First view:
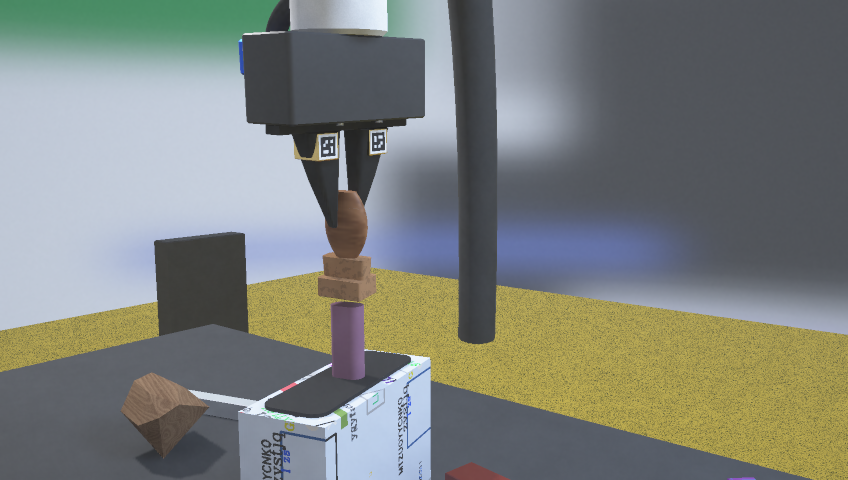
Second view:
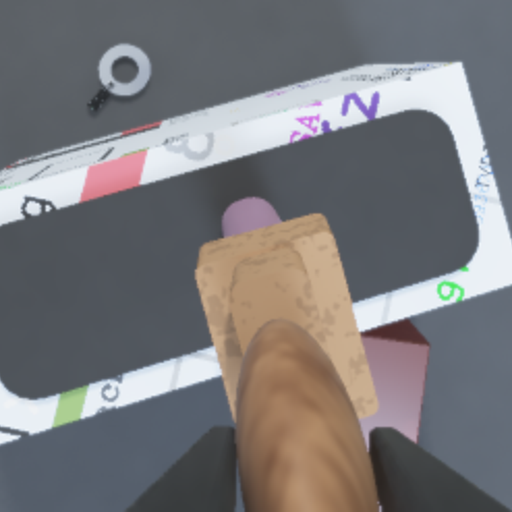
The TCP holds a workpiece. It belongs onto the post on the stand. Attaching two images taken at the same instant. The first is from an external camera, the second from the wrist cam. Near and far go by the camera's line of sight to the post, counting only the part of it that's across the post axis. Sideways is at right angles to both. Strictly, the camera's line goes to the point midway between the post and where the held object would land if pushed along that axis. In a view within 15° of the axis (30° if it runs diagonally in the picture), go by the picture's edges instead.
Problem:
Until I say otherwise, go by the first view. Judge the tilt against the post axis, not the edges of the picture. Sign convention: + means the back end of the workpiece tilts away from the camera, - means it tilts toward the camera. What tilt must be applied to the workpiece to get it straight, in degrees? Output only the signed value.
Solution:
+6
